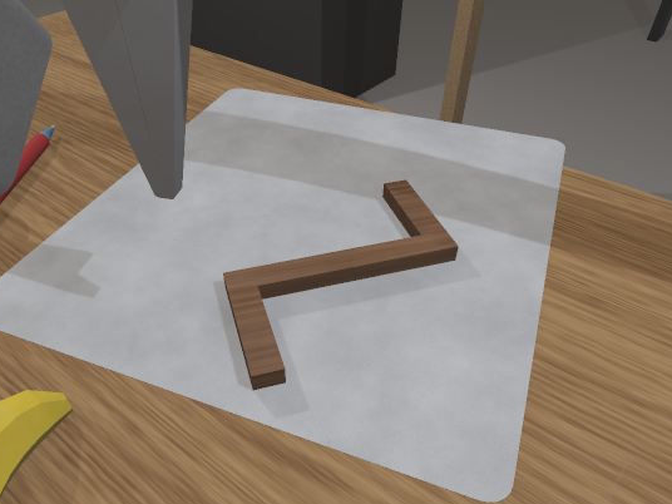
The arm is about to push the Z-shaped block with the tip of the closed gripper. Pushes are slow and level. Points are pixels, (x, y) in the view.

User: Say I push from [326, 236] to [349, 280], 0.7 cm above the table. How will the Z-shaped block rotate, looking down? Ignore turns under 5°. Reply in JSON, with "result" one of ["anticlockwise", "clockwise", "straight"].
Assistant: {"result": "straight"}

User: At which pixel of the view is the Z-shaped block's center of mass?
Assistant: [343, 266]

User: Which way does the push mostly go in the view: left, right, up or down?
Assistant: down
